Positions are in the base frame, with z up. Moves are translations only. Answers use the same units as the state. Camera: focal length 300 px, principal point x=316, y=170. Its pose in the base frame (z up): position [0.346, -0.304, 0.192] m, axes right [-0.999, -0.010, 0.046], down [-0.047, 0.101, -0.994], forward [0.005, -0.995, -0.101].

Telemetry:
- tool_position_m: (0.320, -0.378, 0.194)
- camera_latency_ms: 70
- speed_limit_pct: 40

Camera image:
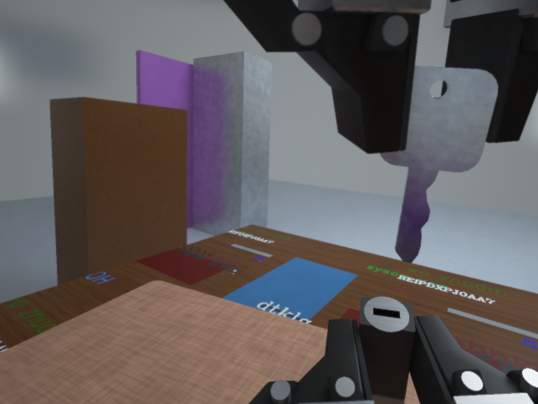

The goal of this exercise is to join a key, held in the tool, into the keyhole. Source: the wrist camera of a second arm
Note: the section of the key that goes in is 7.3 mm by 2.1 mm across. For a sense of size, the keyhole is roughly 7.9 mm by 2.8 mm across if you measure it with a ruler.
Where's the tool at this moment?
(0.320, -0.378, 0.194)
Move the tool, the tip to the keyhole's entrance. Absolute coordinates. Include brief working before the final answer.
Now at (0.320, -0.378, 0.194)
Move by (0.003, -0.006, -0.019)
x: 0.320 + 0.003 = 0.323
y: -0.378 - 0.006 = -0.384
z: 0.194 - 0.019 = 0.175
Final answer: (0.323, -0.384, 0.175)
